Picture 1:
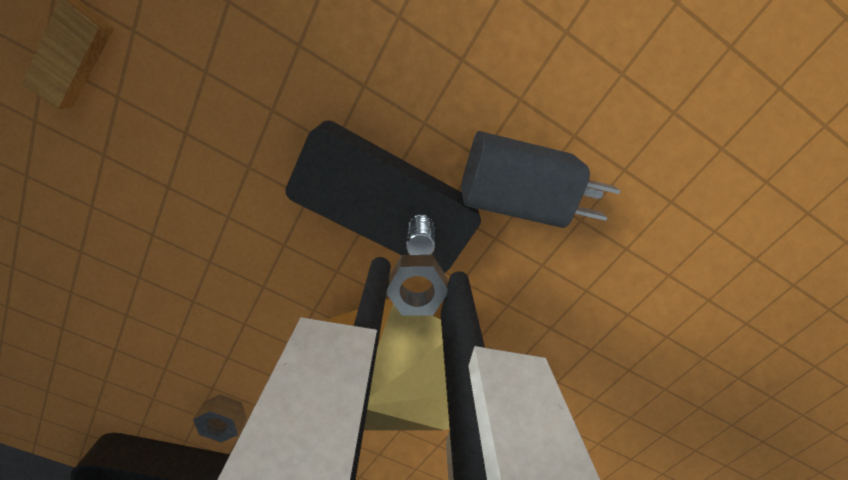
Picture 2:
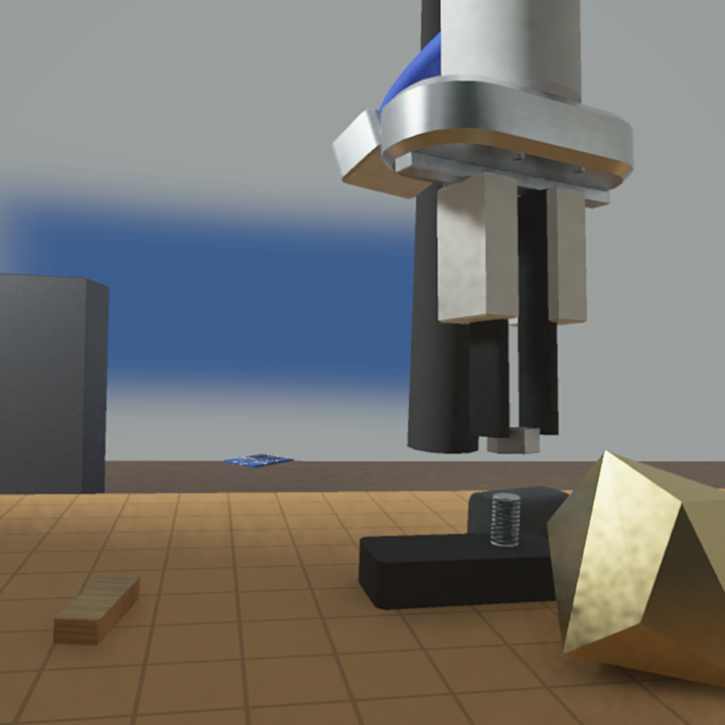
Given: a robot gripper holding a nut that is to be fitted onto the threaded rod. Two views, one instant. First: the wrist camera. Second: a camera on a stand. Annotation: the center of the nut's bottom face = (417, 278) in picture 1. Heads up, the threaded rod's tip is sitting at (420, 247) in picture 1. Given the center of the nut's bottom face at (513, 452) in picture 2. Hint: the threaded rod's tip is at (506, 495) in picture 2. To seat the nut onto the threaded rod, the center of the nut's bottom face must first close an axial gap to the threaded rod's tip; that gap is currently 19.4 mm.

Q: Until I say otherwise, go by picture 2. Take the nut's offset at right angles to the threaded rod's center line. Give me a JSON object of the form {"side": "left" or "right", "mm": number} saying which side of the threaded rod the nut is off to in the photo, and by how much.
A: {"side": "right", "mm": 2}

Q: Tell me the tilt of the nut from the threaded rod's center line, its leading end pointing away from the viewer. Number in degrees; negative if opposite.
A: -4

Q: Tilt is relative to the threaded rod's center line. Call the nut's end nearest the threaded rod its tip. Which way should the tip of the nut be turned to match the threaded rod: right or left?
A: Left

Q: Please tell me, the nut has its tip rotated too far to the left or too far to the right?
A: Too far to the right.

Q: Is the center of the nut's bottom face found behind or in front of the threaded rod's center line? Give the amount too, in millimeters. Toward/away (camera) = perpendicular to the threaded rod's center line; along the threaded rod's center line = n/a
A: 2 mm in front

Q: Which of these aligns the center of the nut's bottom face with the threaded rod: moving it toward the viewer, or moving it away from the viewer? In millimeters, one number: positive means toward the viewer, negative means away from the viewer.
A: -2
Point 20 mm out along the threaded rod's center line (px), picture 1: (418, 272)
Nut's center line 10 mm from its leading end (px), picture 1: (417, 291)
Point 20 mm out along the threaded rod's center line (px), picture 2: (508, 449)
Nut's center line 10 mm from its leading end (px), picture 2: (512, 428)
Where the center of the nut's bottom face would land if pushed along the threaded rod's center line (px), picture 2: (511, 497)
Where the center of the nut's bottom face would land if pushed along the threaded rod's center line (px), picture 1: (418, 253)
